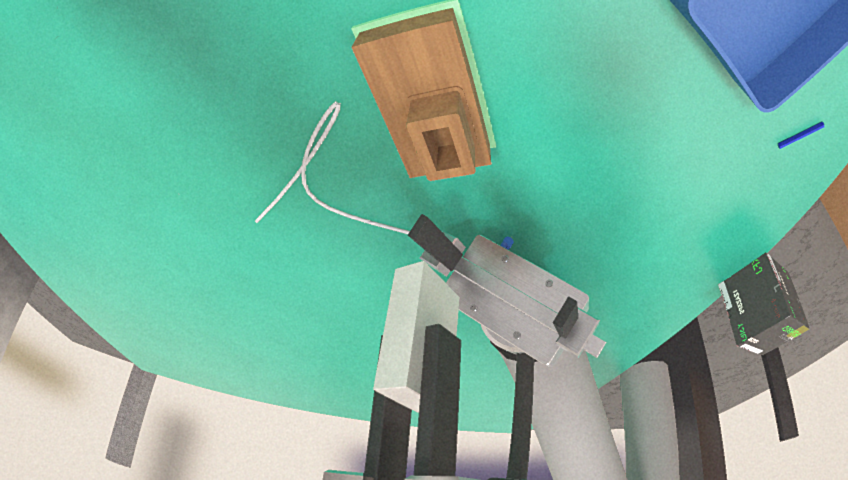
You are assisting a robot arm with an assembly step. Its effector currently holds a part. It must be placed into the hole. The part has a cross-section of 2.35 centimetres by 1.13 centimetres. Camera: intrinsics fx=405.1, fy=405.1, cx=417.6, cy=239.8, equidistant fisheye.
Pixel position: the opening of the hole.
(442, 150)

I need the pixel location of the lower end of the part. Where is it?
(428, 283)

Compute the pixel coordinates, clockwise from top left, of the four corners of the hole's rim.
(421, 132), (448, 126), (461, 167), (436, 171)

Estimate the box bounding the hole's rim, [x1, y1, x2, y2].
[421, 126, 461, 171]

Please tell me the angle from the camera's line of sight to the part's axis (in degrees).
57 degrees

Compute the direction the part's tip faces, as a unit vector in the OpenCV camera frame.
[0.12, -0.77, 0.63]

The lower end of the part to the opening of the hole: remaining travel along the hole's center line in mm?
77.0 mm

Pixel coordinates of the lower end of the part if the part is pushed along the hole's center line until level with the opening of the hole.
(439, 142)

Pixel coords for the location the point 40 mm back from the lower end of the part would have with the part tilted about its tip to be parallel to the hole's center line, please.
(419, 396)

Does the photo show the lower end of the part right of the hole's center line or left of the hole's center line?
left

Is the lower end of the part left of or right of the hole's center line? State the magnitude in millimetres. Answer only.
left, 1.5 mm

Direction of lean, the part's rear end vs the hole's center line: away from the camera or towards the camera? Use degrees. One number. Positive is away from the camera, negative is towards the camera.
-1

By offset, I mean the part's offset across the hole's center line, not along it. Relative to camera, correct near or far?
Far

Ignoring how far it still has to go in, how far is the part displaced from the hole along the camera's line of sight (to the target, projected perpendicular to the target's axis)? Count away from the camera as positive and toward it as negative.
-4.4 mm

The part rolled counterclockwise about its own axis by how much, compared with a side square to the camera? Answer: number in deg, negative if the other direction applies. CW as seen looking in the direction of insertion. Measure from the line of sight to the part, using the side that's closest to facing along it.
36

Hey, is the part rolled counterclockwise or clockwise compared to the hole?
counterclockwise

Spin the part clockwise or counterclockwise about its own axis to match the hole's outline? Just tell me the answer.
clockwise

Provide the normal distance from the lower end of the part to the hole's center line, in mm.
4.6 mm
